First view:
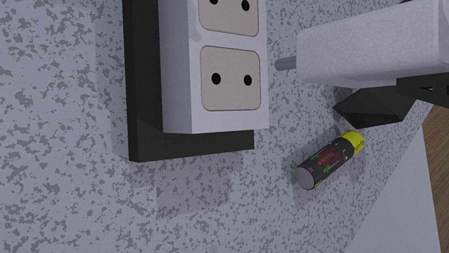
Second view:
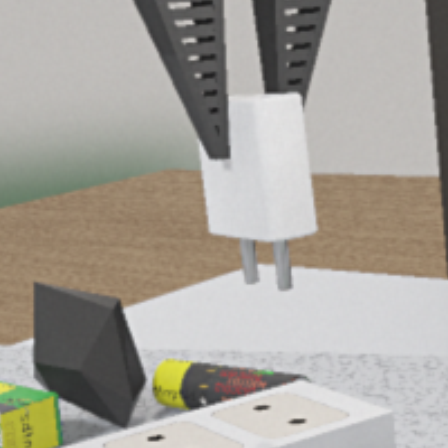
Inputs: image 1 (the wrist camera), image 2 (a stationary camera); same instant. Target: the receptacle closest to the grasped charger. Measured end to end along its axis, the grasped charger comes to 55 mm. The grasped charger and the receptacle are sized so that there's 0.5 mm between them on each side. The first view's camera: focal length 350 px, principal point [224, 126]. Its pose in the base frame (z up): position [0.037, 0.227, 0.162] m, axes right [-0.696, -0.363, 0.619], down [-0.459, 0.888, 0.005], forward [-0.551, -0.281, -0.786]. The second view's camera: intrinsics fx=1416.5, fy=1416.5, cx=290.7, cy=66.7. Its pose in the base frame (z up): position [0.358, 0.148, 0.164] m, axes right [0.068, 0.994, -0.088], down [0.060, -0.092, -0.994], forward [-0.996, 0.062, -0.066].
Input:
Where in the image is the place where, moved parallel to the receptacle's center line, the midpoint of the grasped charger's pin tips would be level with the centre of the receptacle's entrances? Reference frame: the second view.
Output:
[280, 415]

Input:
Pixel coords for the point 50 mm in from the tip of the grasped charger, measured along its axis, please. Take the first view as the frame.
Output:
[444, 43]

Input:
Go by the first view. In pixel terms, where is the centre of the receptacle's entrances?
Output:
[232, 79]

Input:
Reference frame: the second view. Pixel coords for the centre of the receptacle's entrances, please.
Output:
[279, 414]

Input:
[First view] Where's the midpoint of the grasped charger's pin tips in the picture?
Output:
[294, 68]

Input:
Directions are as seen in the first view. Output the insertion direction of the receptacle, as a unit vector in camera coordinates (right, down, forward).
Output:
[-0.62, 0.00, 0.79]

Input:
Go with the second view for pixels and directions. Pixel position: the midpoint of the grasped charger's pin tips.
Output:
[268, 286]

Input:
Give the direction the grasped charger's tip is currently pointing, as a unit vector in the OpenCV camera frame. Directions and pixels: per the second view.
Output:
[0.12, 0.99, 0.03]

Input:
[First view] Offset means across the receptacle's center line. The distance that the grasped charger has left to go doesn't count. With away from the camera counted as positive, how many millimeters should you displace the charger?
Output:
1.2 mm

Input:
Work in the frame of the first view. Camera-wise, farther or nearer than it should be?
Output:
Nearer

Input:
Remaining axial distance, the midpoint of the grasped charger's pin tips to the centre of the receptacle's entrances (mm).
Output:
37.9 mm

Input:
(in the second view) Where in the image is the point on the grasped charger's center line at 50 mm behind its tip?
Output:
[247, 114]

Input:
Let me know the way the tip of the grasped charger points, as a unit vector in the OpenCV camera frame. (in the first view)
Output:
[-0.65, 0.01, 0.76]

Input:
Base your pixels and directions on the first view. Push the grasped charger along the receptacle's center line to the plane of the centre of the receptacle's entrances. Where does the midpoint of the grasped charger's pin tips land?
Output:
[230, 78]

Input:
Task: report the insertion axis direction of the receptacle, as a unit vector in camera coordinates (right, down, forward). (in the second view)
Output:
[0.09, 0.99, 0.07]

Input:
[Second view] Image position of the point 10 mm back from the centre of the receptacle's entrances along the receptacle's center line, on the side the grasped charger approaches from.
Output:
[276, 380]

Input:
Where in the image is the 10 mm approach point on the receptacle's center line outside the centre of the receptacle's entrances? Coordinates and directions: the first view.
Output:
[247, 77]
